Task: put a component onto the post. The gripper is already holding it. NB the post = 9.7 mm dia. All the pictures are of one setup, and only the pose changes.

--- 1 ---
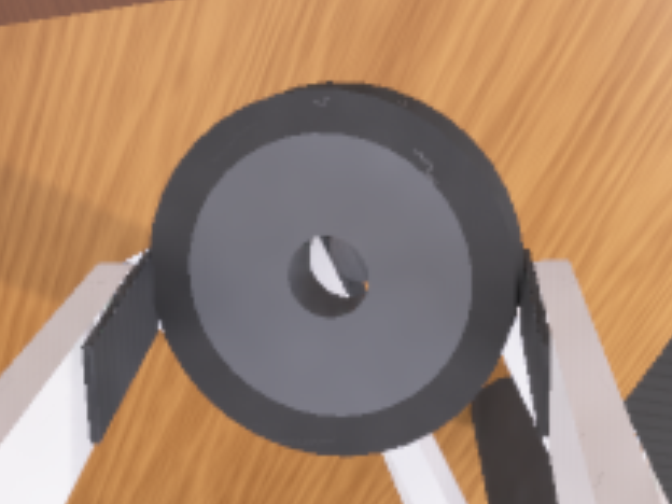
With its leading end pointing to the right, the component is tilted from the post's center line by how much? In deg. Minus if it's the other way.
11.0

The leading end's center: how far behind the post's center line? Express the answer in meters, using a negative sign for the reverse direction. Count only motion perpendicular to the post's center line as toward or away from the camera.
0.000

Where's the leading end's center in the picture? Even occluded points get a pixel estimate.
[347, 258]

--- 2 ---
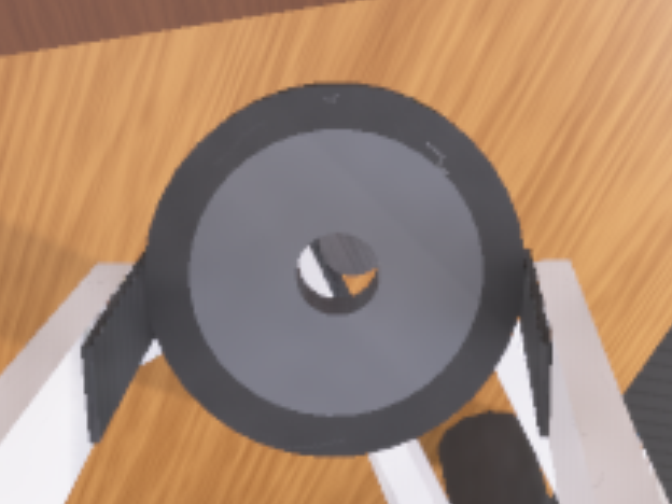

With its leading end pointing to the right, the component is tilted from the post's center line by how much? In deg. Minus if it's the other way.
-2.3

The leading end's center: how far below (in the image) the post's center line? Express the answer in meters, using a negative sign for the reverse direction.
0.000

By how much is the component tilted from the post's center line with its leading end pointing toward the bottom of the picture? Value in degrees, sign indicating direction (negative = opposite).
1.0

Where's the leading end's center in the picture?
[338, 259]

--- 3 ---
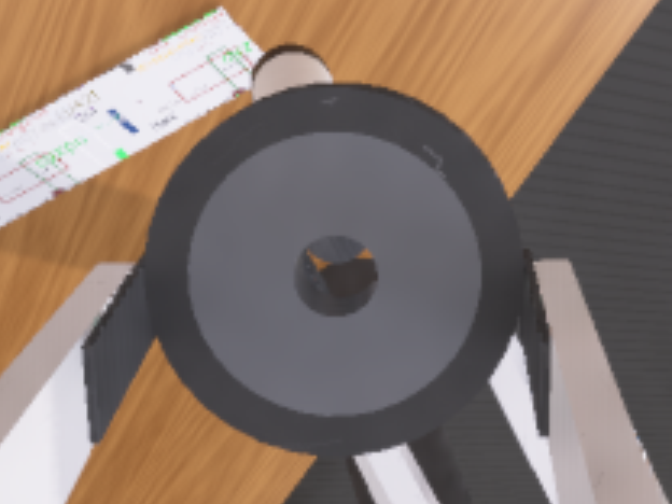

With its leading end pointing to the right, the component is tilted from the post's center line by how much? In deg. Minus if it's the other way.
8.1

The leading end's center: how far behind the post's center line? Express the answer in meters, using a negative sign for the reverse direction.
0.002

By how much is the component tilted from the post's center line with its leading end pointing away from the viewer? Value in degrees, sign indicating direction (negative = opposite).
11.0

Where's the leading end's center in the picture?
[341, 258]
